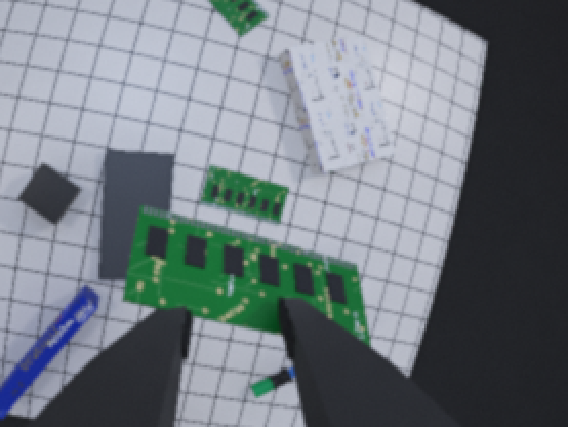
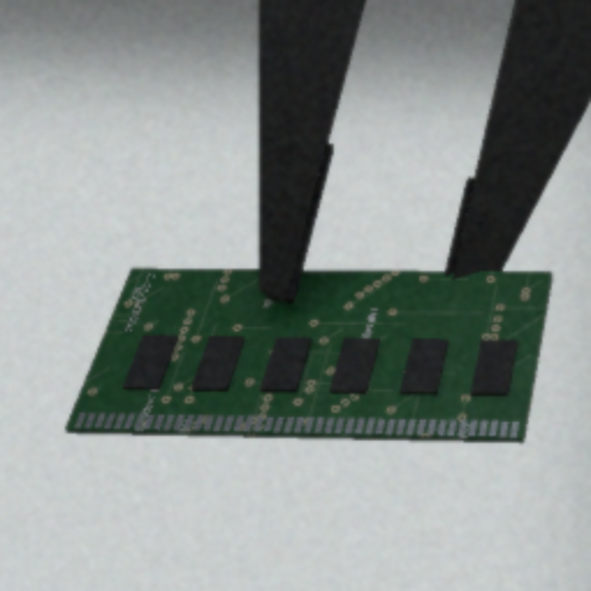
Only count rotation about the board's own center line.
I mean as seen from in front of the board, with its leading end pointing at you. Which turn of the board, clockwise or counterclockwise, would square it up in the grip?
Clockwise

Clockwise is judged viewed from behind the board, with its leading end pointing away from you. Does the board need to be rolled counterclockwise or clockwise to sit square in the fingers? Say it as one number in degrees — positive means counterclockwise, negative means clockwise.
20
